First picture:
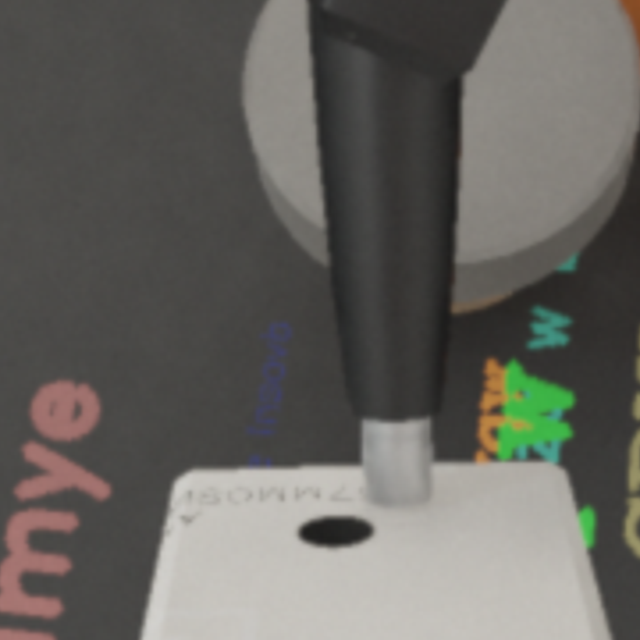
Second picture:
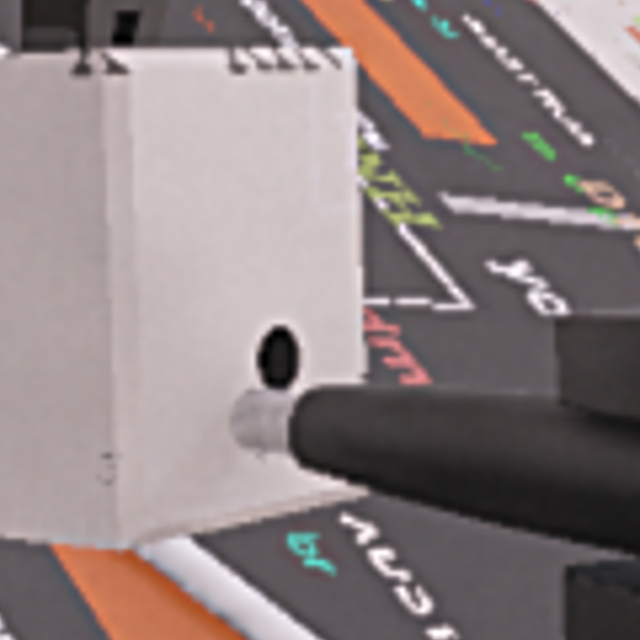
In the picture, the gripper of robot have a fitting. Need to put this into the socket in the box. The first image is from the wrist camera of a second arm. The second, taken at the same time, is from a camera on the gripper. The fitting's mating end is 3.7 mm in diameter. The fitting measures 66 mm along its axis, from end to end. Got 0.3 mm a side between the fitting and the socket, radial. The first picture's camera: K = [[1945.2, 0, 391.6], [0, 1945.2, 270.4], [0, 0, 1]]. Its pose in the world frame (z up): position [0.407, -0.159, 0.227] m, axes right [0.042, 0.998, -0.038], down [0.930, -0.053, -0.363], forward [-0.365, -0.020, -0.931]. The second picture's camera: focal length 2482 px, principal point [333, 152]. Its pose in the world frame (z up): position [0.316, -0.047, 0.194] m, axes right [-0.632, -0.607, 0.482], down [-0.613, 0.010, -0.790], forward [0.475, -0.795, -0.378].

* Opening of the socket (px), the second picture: [278, 359]

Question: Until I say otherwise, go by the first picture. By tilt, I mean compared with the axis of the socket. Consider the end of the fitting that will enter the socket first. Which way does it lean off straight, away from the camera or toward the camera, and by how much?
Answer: Toward the camera, 3.6°

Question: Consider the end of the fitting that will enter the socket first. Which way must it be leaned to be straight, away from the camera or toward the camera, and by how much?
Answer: Away from the camera, 3.6°
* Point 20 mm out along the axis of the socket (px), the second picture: [552, 372]
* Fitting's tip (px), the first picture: [398, 497]
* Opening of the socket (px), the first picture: [336, 531]
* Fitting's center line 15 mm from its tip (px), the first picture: [391, 227]
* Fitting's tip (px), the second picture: [249, 418]
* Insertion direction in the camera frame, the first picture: [0.02, 0.95, 0.30]
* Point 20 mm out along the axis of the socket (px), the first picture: [323, 163]
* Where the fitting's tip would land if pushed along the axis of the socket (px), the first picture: [398, 504]

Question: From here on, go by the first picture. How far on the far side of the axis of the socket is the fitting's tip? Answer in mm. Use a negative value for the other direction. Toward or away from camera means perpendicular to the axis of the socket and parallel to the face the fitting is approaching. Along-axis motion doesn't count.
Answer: 3

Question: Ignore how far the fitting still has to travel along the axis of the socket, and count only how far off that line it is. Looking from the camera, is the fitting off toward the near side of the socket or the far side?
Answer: Far side
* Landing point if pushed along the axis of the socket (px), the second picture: [244, 418]

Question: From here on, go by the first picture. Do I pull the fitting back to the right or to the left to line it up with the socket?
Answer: left
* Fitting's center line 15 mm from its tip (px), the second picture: [452, 449]
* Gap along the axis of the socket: 0 mm
